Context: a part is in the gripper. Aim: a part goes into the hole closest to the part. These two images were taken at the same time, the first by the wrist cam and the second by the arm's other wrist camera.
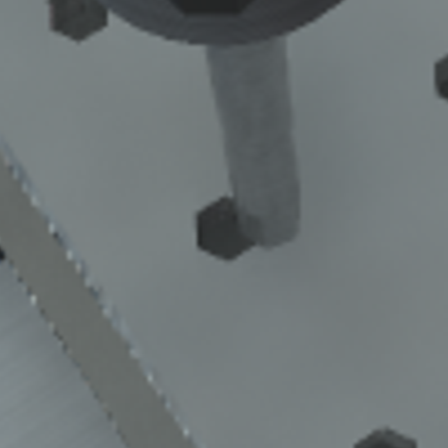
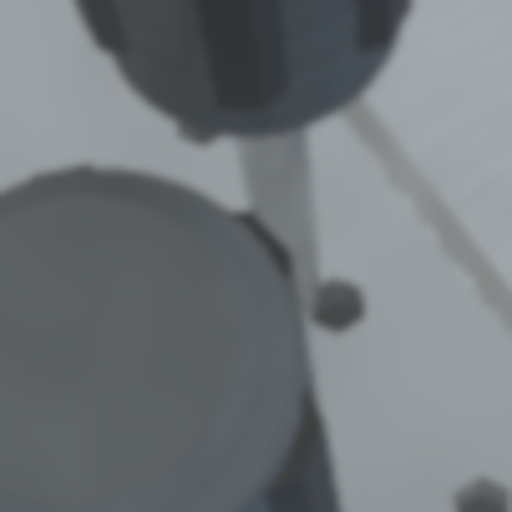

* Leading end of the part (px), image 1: [270, 221]
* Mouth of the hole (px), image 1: [226, 228]
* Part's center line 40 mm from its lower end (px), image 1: [246, 51]
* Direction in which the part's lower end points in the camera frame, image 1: [0.00, 0.33, 0.94]
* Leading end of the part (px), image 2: [293, 291]
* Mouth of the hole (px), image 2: [336, 305]
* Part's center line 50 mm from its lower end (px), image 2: [265, 91]
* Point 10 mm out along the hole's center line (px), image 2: [332, 271]
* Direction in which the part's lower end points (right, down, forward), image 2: [0.00, 0.33, 0.94]
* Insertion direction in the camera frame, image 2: [0.02, 0.37, 0.93]
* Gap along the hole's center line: 3.6 mm
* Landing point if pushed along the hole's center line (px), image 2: [296, 302]
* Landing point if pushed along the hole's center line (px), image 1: [271, 232]
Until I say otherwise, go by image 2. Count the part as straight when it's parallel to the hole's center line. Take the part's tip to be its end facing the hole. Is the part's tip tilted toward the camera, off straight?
No.
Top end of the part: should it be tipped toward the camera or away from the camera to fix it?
away
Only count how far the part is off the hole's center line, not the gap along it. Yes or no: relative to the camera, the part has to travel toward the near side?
Yes
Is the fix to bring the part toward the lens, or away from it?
Toward the lens, 1.0 mm.
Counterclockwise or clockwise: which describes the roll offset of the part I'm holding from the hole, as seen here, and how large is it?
Clockwise, 11°.
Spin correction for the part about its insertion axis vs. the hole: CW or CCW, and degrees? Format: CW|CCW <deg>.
CCW 11
